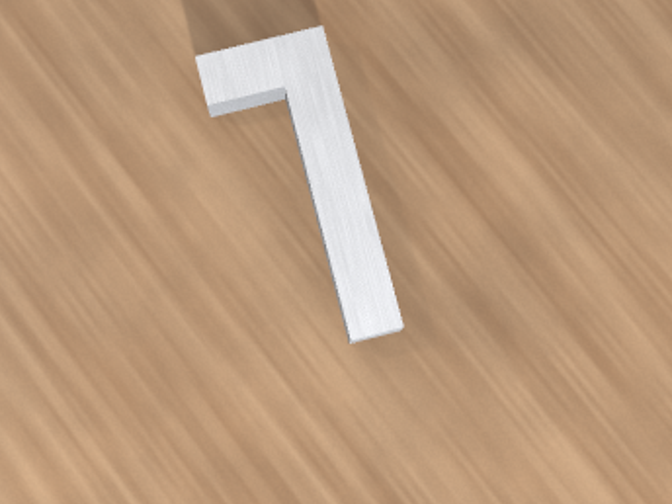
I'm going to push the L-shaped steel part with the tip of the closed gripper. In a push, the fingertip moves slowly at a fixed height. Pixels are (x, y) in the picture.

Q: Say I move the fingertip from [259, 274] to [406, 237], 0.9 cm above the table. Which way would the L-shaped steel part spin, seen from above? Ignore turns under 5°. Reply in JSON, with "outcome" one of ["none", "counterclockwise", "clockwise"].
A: {"outcome": "counterclockwise"}
